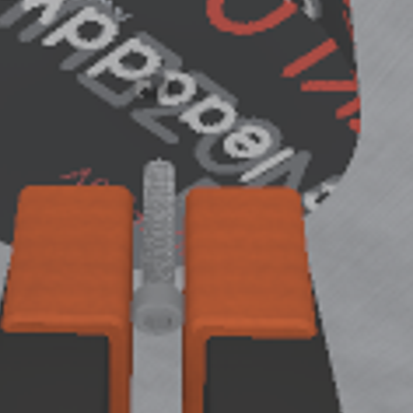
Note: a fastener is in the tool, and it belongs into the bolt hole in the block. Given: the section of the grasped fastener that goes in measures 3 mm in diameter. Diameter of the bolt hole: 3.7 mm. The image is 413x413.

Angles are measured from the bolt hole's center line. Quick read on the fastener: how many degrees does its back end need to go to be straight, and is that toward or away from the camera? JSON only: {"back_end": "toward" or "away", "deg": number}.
{"back_end": "away", "deg": 2}

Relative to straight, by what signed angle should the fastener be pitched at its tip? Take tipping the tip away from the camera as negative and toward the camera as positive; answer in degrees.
+2°

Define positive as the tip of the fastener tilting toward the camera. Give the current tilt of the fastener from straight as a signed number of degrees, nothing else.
-2

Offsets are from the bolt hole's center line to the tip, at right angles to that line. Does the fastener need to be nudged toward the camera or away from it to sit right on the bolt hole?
Toward it

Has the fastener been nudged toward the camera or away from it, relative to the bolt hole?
Away from it

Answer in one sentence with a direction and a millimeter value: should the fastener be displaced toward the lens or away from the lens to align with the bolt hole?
It should be displaced 2 mm toward the lens.

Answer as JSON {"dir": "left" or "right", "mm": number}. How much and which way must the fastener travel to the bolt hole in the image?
{"dir": "left", "mm": 1}
